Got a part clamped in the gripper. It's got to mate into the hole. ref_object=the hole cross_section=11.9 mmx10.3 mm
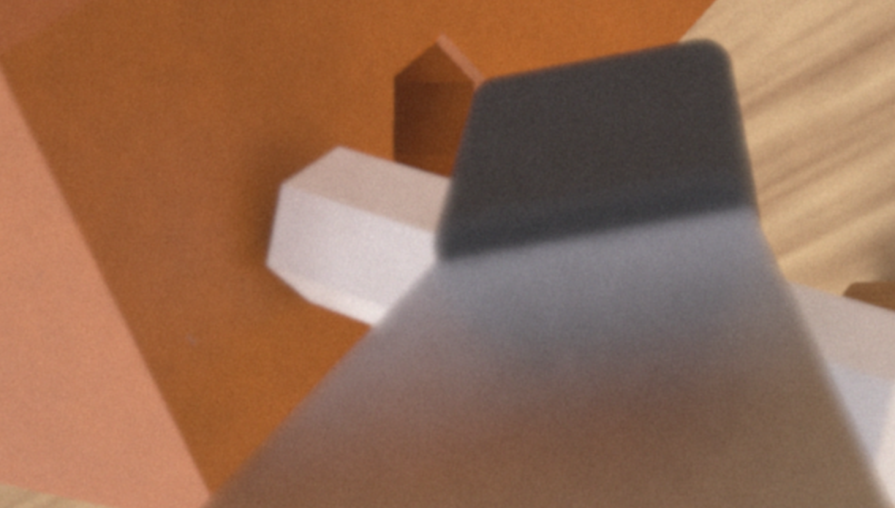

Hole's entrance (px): [441, 119]
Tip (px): [324, 224]
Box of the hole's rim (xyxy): [398, 45, 480, 191]
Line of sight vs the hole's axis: 53 degrees
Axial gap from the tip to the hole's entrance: 2.1 mm
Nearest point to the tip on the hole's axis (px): [463, 119]
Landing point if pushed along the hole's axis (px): [299, 222]
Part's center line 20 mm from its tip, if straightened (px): [579, 243]
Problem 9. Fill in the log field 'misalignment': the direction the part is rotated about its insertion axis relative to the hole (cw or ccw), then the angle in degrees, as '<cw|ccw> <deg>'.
cw 2
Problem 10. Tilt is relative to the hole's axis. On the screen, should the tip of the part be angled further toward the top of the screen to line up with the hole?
No
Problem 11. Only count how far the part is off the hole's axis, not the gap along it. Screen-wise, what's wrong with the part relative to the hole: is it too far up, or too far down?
It's too far down on the screen.
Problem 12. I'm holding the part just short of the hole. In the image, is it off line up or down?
down
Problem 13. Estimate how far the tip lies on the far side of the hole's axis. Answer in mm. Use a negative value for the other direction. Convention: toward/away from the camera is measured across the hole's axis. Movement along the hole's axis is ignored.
-15.1
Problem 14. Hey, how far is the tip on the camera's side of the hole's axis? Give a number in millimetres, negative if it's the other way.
15.1
